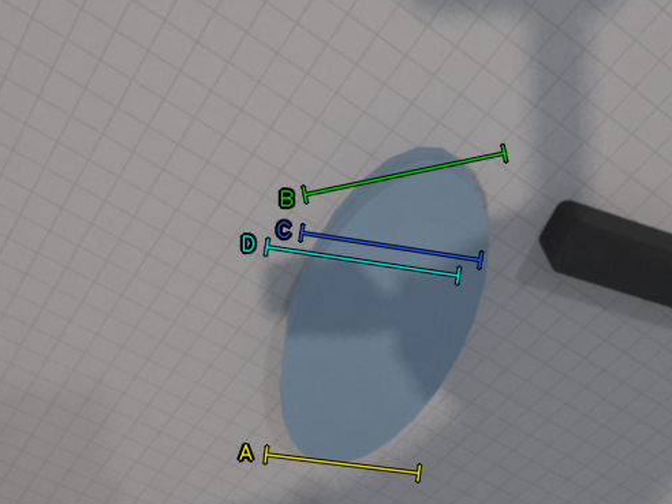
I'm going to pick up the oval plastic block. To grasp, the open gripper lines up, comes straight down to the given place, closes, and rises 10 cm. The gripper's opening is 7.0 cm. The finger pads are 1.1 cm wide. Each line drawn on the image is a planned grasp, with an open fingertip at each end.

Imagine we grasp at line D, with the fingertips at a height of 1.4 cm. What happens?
A finger hits the oval plastic block on the way in.
